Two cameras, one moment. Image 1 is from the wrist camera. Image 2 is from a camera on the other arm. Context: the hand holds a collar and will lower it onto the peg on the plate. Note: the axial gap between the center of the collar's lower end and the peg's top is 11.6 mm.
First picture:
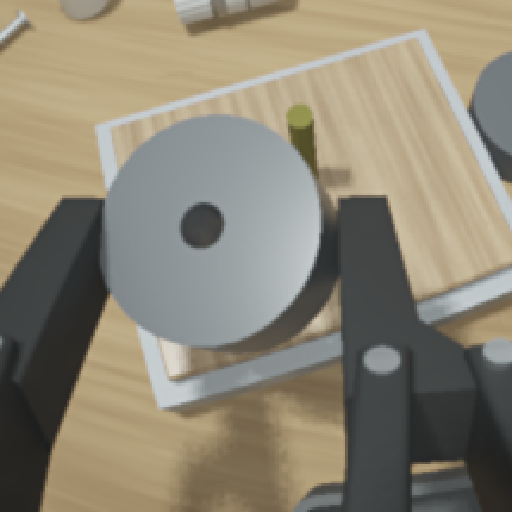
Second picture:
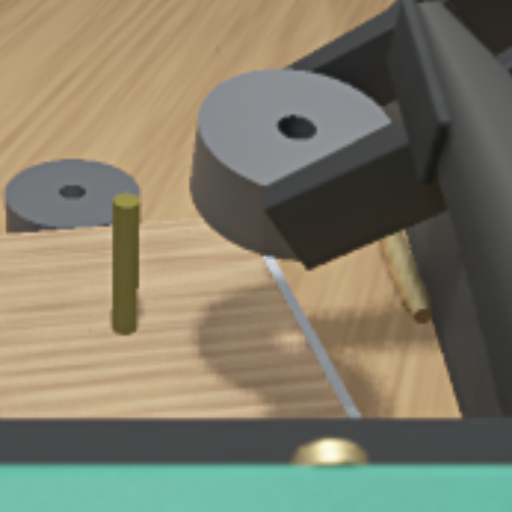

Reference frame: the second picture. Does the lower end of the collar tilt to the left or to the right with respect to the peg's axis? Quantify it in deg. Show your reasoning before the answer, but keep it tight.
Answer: Lower end at (283, 194)
10 mm back along its center line: (290, 160)
If it were straight, that would be at (286, 154)
The difference has a component of 3.2 px to the right
At about 4.64 px/mm, that's 3.2 / 4.64 = 0.7 mm
Its upper end leans asin(0.7 / 10) = 4° that way, so its lower end points to the left
Answer: 4 degrees left

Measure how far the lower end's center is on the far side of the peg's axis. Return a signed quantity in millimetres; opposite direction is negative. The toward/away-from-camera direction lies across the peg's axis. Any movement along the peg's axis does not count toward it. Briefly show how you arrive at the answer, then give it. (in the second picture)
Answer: The second picture: lower end at (283, 194), peg at (126, 200)
The first picture: lower end at (239, 249), peg at (299, 115)
Let g be the gap along the axis, d the offset away from the second picture's camera, and s the offset to the right in the second picture
s ≈ 35.9 mm
In the second picture it looks 2.2 mm out along the axis: 0.86 g + 0.51 d - 0.04 s = 2.2
In the first picture it looks -15.3 mm across the axis (right is positive): 1.0 d - 0.08 s = -15.3
Solving: g = 11.6 mm, d = -12.4 mm
Answer: -12.4

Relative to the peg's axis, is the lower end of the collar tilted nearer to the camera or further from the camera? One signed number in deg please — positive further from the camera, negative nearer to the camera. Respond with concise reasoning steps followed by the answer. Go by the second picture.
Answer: Lower end at (283, 194)
10 mm back along its center line: (290, 160)
If it were straight, that would be at (286, 154)
The difference has a component of 4.4 px nearer to the camera
At about 2.19 px/mm, that's 4.4 / 2.19 = 2.0 mm
Its upper end leans asin(2.0 / 10) = 12° that way, so its lower end points further from the camera
Answer: 12

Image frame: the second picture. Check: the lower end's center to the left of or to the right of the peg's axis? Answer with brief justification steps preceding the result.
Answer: Lower end at (283, 194), peg at (126, 200)
Gap along the axis ≈ 11.6 mm
Pushed straight on, it lands at (280, 238)
Its miss has a component of 155.2 px to the right
Scale that way ≈ 4.32 px/mm
Offset = 155.2 / 4.32 = 35.9 mm
Answer: Right
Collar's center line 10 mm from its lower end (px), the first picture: (221, 238)
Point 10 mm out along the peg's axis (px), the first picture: (297, 94)
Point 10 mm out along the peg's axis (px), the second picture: (127, 163)
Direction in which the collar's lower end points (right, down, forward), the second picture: [-0.04, 0.81, 0.58]
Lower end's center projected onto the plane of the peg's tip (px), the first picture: (247, 265)

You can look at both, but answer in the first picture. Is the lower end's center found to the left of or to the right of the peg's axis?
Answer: Left

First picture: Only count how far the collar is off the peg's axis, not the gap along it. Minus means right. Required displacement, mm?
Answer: -19.7 mm
